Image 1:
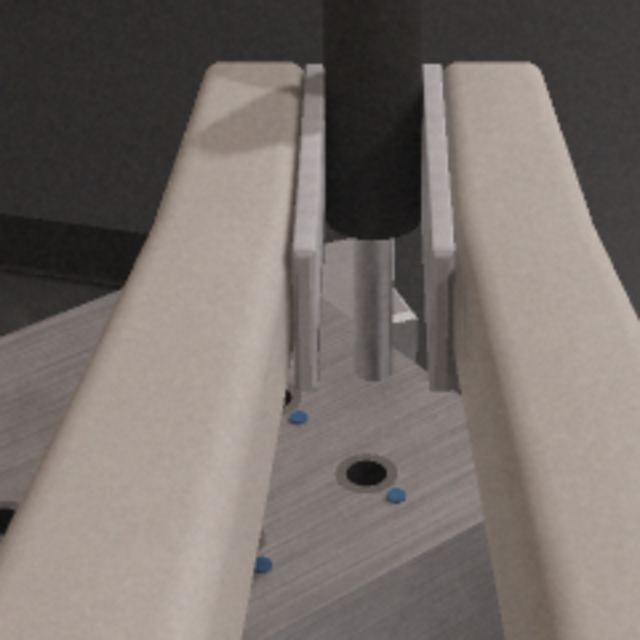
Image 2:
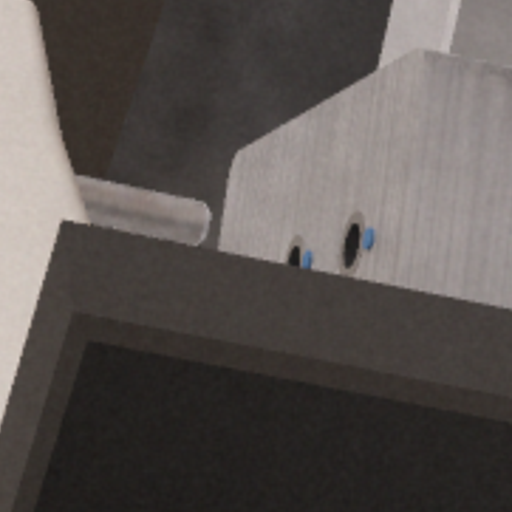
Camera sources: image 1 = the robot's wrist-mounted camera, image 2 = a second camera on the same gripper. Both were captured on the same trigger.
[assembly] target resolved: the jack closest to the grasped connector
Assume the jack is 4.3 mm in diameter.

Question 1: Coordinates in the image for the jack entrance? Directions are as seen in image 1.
(366, 473)

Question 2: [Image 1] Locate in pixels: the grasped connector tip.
(373, 375)

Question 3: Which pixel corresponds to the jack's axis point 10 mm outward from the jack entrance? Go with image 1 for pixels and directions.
(366, 395)

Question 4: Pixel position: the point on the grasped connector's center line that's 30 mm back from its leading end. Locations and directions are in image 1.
(373, 103)

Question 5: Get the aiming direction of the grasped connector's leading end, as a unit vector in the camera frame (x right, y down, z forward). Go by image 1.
[0.00, 0.91, 0.42]

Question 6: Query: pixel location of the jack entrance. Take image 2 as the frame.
(351, 245)

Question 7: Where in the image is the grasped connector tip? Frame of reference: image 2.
(205, 225)

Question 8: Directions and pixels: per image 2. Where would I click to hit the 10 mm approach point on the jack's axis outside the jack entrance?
(247, 224)

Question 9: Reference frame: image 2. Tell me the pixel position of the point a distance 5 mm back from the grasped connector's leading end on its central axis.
(151, 213)

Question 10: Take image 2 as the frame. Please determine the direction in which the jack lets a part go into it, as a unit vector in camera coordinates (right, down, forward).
[0.97, 0.20, 0.10]

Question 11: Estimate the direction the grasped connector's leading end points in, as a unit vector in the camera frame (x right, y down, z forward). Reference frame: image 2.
[0.97, 0.21, 0.07]

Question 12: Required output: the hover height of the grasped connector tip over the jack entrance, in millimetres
14.6 mm

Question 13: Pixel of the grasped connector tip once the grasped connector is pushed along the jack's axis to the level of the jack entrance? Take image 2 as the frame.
(361, 256)

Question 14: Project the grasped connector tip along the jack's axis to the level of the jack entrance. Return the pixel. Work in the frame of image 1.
(373, 492)

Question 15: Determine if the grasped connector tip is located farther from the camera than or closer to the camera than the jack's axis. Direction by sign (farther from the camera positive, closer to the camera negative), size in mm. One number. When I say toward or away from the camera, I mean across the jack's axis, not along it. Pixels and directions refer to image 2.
-3.1

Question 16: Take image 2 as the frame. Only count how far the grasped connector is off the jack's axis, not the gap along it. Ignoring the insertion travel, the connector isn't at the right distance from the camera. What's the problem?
It's too close to the camera.

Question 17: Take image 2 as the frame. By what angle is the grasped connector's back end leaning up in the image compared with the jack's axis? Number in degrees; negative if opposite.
+1

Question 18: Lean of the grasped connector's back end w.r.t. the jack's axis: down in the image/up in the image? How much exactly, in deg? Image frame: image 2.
Up, 1°

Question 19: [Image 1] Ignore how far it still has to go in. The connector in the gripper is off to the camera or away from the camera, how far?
To the camera, 3.1 mm.

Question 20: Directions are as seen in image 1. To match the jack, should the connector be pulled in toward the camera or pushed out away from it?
Pushed out

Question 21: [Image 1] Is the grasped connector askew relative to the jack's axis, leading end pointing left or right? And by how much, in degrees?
0°
